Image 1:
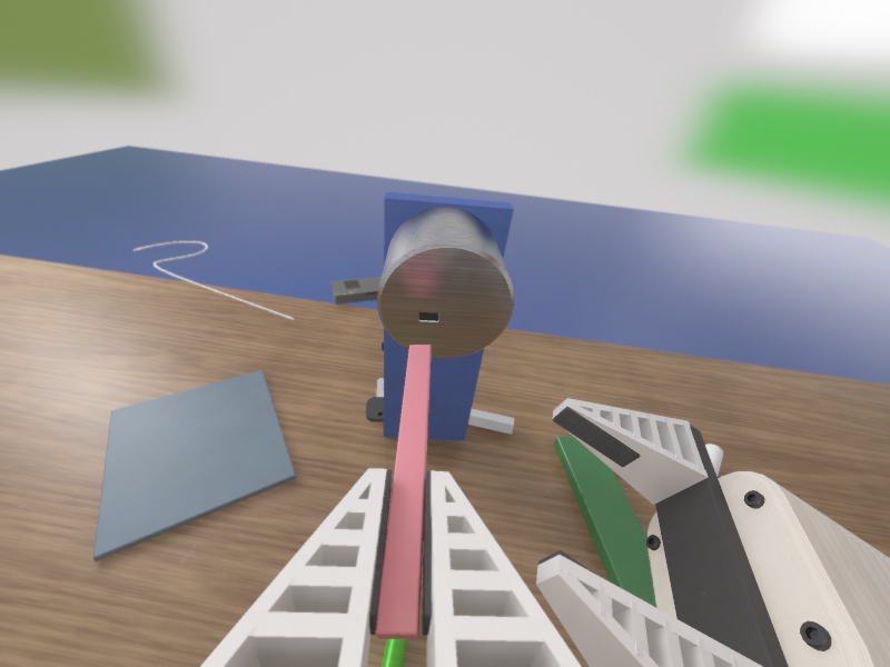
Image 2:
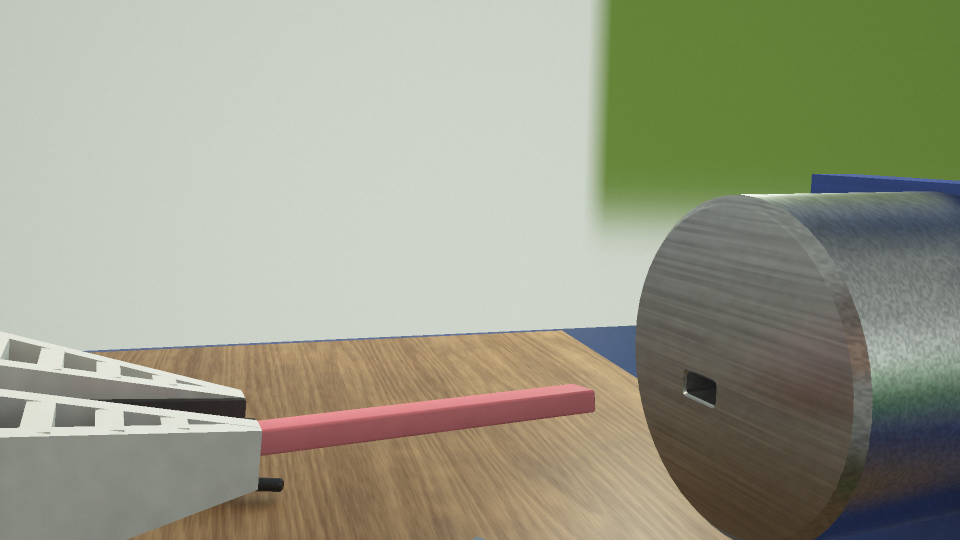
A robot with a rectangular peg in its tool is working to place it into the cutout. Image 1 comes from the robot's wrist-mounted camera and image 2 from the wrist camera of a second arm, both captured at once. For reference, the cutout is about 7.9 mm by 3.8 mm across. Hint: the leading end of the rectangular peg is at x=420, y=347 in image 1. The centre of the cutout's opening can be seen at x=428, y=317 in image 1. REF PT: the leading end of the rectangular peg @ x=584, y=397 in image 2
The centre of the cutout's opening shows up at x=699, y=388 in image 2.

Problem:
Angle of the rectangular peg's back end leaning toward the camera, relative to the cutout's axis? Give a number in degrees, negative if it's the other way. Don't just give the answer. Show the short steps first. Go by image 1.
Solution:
If it were straight, the rectangular peg would be seen about 39° from end-on
It's seen about 40° from end-on
Its back end leans 40 - 39 = 1° away from the camera, so its tip points toward the camera
Final answer: -1

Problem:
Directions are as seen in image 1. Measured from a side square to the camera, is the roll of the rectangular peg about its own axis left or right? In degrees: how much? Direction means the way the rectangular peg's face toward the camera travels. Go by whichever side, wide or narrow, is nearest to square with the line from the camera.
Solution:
8 degrees left

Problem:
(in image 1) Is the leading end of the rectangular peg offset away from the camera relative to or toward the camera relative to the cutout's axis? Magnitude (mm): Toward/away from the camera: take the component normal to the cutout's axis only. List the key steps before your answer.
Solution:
Image 1: tip at x=420, y=347, cutout at x=428, y=317
Image 2: tip at x=584, y=397, cutout at x=699, y=388
Let g be the gap along the axis, d the offset away from image 1's camera, and s the offset to the right in image 1
s ≈ -2.8 mm
In image 1 it looks 11.0 mm out along the axis: 0.56 g + 0.83 d + 0.01 s = 11.0
In image 2 it looks 17.5 mm out along the axis: 0.81 g + 0.17 d - 0.56 s = 17.5
Solving: g = 19.7 mm, d = 0.0 mm
Final answer: 0.0 mm

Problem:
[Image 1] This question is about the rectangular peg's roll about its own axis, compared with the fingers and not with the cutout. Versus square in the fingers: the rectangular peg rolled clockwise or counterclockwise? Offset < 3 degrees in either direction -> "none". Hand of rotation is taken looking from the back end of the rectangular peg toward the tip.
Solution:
counterclockwise

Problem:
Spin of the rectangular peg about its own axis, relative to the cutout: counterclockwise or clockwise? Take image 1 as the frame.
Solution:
counterclockwise

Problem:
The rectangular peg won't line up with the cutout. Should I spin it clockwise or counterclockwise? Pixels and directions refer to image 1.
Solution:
Spin it 8° clockwise.

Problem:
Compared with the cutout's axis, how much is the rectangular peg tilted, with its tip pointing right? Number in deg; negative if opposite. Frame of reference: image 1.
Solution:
1

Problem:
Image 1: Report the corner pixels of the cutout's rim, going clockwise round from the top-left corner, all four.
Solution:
x=419, y=312, x=439, y=314, x=438, y=321, x=418, y=320

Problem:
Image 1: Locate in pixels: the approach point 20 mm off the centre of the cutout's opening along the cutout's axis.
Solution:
x=428, y=348

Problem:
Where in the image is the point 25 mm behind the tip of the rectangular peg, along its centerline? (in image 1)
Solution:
x=416, y=400

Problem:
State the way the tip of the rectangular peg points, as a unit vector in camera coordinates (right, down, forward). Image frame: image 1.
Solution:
[0.02, -0.60, 0.80]

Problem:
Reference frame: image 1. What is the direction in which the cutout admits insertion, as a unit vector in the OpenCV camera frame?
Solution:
[-0.01, -0.59, 0.81]

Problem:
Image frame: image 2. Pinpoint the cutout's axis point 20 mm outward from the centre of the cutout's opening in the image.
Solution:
x=590, y=401

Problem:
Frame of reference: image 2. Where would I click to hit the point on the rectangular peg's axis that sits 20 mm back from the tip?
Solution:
x=463, y=412

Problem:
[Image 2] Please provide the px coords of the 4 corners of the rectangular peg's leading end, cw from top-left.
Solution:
x=572, y=383, x=595, y=389, x=596, y=412, x=573, y=404

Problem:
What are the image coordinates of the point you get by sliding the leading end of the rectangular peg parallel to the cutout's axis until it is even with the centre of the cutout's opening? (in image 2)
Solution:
x=688, y=385

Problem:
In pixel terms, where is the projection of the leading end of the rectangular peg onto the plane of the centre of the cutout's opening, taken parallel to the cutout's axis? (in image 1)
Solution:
x=421, y=317
